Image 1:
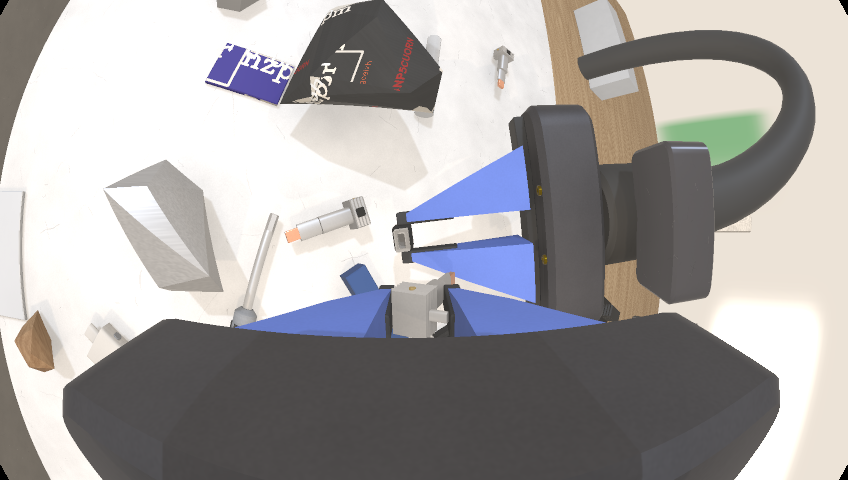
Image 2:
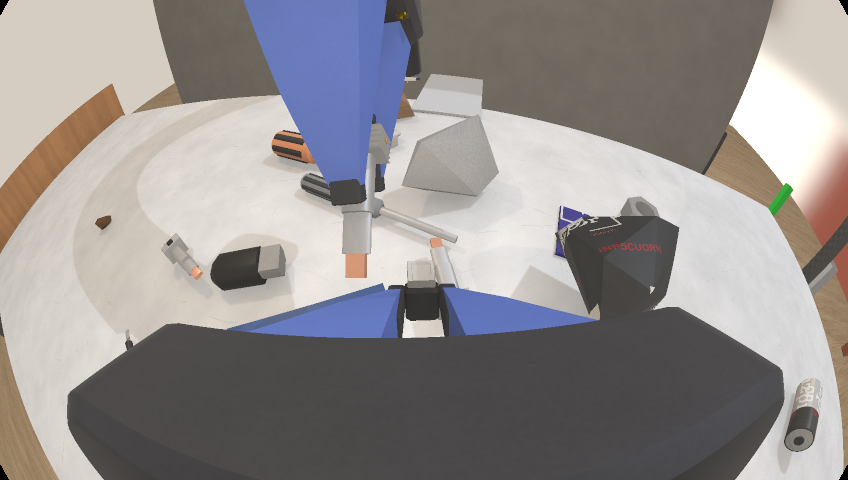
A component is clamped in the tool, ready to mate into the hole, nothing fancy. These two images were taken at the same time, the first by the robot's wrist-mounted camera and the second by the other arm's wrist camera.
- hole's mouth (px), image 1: [401, 241]
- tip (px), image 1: [452, 278]
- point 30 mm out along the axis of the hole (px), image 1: [397, 251]
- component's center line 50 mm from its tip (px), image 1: [408, 315]
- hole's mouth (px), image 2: [420, 263]
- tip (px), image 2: [356, 278]
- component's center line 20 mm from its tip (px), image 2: [357, 216]
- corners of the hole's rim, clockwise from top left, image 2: [411, 262], [430, 261], [430, 265], [411, 265]
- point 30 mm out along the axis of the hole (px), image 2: [418, 186]
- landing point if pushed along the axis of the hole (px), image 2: [357, 290]
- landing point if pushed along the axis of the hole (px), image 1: [451, 276]
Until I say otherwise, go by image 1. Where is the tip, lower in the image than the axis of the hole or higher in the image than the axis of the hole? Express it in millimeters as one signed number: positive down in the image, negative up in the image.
18.0
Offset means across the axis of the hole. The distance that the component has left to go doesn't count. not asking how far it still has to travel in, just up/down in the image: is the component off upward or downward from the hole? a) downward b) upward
a
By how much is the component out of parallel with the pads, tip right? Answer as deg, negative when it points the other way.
24
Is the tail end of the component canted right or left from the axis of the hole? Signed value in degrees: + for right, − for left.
-24
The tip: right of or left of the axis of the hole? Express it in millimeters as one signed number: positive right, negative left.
24.9
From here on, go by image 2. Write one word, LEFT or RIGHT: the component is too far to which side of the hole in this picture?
LEFT
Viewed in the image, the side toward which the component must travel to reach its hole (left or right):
Right
